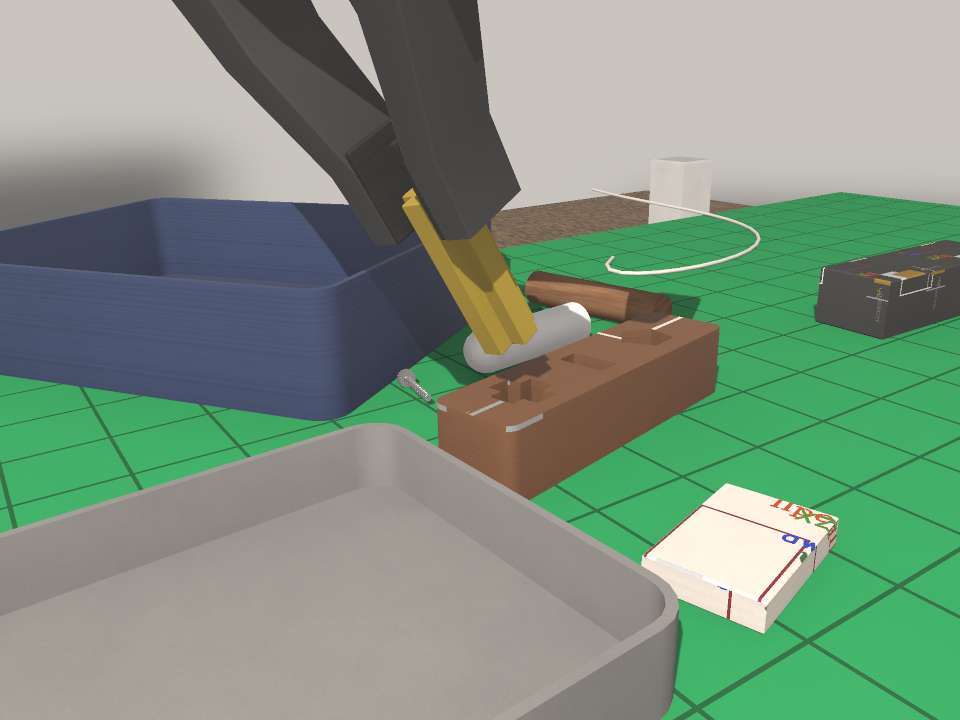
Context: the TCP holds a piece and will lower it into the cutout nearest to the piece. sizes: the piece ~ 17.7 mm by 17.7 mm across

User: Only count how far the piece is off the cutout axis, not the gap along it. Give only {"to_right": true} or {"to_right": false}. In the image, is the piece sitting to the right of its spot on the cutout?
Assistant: {"to_right": false}
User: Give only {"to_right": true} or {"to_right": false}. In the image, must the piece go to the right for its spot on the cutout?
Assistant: {"to_right": true}
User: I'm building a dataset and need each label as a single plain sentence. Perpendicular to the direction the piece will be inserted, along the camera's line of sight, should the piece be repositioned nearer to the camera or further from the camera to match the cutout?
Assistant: It should be repositioned nearer to the camera.
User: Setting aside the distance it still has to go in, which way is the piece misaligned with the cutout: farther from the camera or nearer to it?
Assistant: Farther
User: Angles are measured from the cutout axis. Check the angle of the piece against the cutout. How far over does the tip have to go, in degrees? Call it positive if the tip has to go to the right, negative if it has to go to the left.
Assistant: -24°
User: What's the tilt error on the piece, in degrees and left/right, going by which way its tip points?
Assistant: 24° right
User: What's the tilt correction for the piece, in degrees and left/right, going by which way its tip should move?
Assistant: 24° left
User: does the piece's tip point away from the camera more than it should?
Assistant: yes
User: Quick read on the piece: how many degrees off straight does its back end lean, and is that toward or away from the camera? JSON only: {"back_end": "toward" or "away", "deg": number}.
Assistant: {"back_end": "toward", "deg": 13}
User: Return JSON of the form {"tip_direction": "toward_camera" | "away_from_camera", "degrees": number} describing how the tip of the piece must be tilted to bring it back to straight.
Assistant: {"tip_direction": "toward_camera", "degrees": 13}
